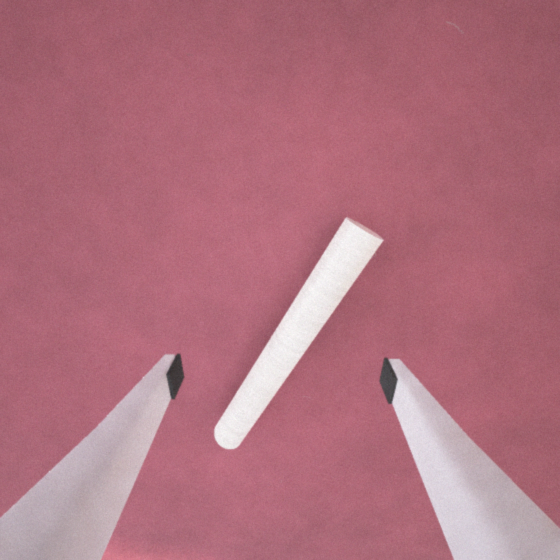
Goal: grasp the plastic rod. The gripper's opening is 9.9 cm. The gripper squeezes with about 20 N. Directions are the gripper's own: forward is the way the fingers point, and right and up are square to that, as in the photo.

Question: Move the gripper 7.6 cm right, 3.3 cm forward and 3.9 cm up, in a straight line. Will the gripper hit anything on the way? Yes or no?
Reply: Yes

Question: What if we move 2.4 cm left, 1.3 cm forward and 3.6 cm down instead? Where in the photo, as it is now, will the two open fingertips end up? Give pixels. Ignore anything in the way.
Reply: (157, 396) and (324, 399)

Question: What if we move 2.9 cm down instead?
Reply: (189, 407) and (372, 410)

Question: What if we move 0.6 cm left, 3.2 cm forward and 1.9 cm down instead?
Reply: (193, 353) and (350, 356)

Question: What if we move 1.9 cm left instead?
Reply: (145, 364) and (343, 368)

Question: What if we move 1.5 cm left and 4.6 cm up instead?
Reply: (134, 281) and (363, 285)
